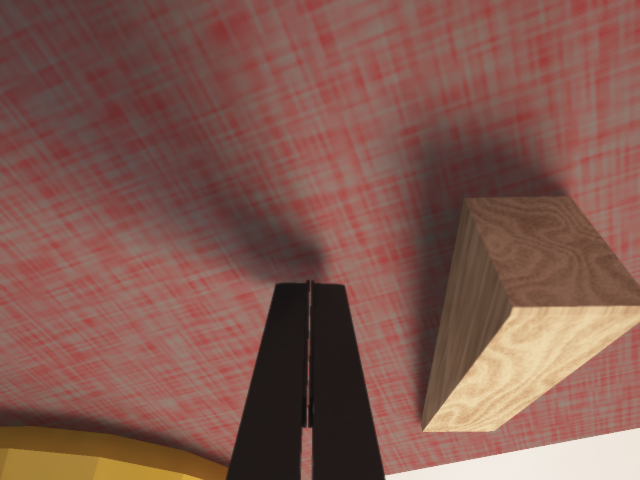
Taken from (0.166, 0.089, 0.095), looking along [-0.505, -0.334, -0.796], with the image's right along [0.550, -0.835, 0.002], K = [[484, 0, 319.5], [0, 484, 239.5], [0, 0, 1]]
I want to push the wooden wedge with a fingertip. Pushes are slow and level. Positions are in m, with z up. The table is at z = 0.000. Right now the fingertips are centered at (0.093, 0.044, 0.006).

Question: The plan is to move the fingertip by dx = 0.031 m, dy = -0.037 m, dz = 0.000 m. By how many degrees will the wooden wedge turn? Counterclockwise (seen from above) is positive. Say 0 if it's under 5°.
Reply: -22

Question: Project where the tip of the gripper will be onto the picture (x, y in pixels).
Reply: (504, 278)

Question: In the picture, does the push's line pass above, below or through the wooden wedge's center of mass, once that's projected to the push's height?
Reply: Above it

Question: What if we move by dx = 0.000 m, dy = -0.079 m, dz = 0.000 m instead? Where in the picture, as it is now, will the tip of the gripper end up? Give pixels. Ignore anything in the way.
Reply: (528, 397)
